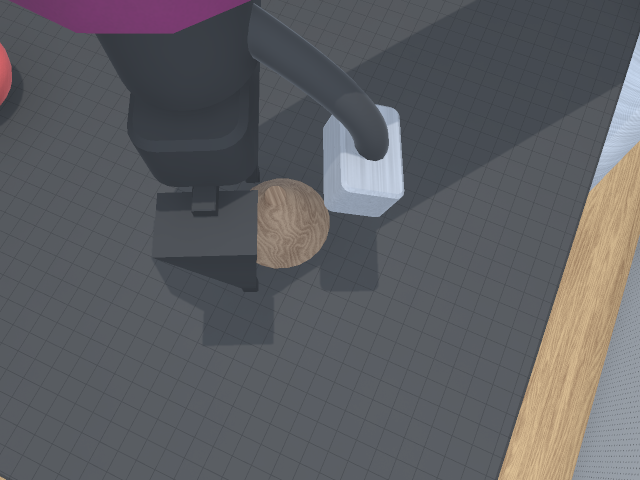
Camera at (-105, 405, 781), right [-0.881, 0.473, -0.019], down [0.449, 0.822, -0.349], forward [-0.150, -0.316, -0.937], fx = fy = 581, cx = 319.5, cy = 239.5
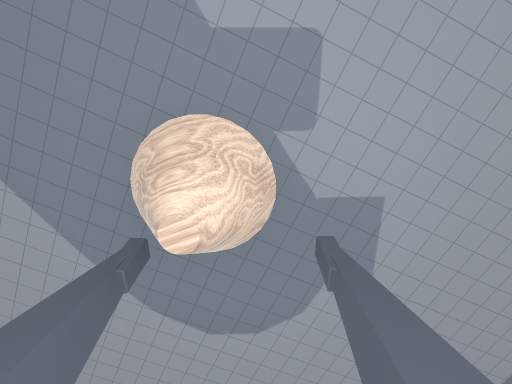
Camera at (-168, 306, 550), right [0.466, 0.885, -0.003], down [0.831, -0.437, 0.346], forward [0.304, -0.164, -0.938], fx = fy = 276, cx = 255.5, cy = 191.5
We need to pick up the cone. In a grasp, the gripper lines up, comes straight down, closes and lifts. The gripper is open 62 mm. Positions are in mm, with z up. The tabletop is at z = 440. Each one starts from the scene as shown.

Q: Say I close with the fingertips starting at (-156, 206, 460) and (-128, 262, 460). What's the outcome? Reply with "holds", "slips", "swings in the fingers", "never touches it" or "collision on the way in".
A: collision on the way in

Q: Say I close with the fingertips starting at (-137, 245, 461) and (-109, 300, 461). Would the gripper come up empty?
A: Yes.
